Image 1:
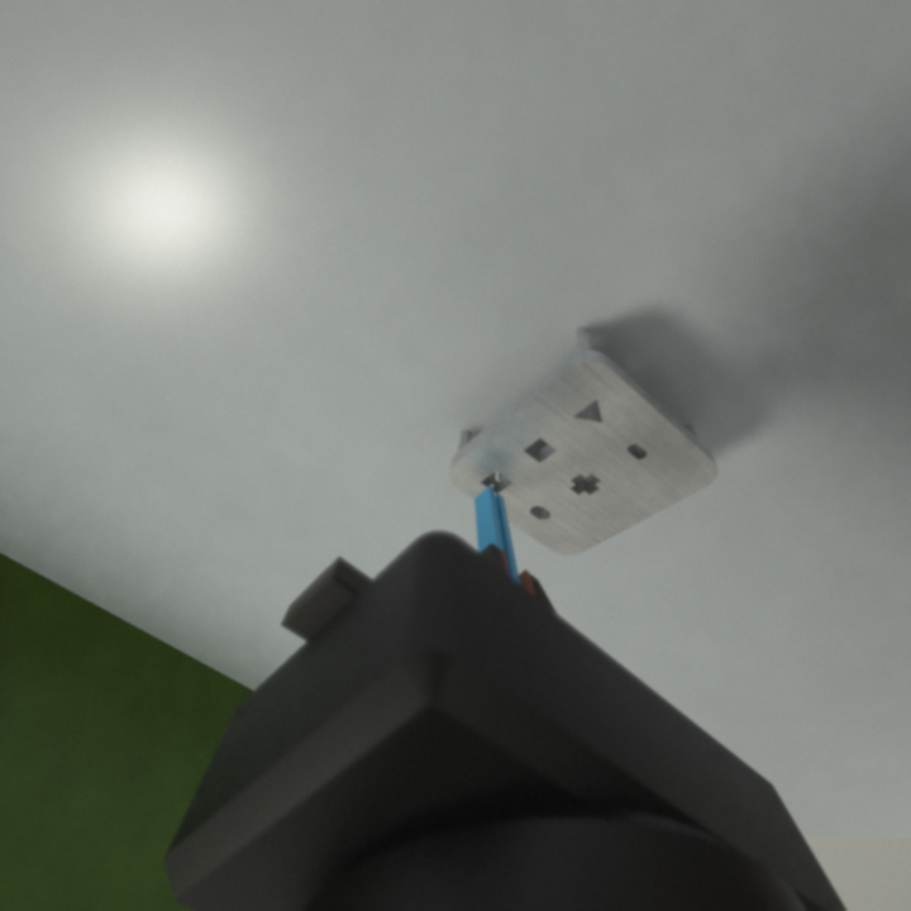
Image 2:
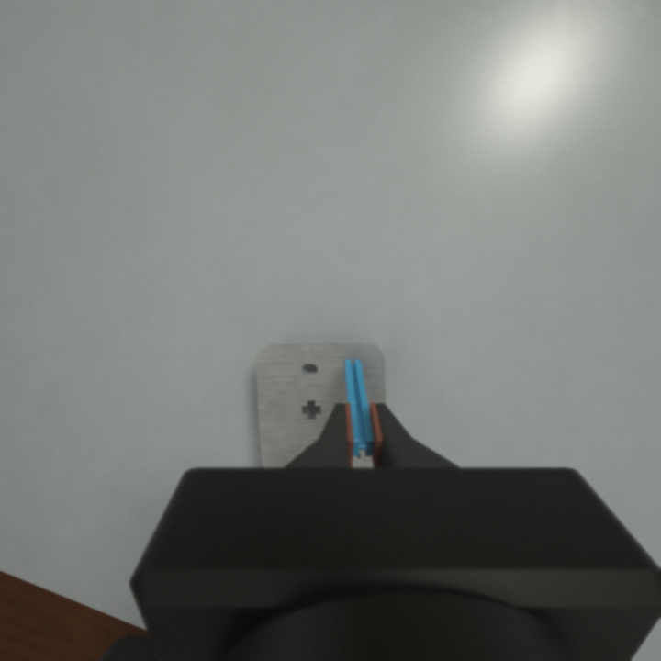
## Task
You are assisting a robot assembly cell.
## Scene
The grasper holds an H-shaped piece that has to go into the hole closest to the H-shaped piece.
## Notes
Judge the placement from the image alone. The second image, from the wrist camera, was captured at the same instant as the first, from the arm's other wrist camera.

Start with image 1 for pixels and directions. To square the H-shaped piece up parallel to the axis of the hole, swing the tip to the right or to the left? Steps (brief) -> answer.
Tip at [488, 497]
30 mm back along its center line: [494, 541]
If it were straight, that would be at [483, 560]
The difference has a component of 9.9 px to the right
At about 2.95 px/mm, that's 9.9 / 2.95 = 3.4 mm
Its back end leans asin(3.4 / 30) = 7° that way, so its tip points to the left
Answer: right
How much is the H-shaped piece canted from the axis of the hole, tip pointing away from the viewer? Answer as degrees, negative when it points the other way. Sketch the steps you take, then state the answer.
If it were straight, the H-shaped piece would be seen about 47° from end-on
It's seen about 29° from end-on
Its back end leans 47 - 29 = 18° toward the viewer, so its tip points away from the viewer
Answer: 18
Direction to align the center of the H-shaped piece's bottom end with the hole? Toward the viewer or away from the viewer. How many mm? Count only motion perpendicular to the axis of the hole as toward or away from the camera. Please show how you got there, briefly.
Image 1: tip at [488, 497], hole at [496, 482]
Image 2: tip at [352, 365], hole at [352, 369]
Let g be the gap along the axis, d the offset away from image 1's camera, and s the offset to the right in image 1
s ≈ -2.5 mm
In image 1 it looks 6.1 mm out along the axis: 0.71 g + 0.71 d + 0.01 s = 6.1
In image 2 it looks -0.5 mm across the axis (right is positive): -0.82 d - 0.58 s = -0.5
Solving: g = 6.2 mm, d = 2.4 mm
Answer: toward, 2.4 mm
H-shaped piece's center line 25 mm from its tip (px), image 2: [355, 391]
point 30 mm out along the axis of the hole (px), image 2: [349, 382]
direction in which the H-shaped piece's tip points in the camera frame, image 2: [0.00, -0.40, 0.91]
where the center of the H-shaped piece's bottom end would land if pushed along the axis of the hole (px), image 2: [353, 363]
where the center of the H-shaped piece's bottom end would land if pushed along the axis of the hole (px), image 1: [489, 486]
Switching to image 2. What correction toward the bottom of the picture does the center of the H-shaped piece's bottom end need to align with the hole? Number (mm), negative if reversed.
3.5
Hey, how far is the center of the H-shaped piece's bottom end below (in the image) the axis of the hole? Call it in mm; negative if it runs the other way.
-3.5
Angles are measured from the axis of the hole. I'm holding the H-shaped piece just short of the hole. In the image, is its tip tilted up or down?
Up
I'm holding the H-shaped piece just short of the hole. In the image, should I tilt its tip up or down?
Down
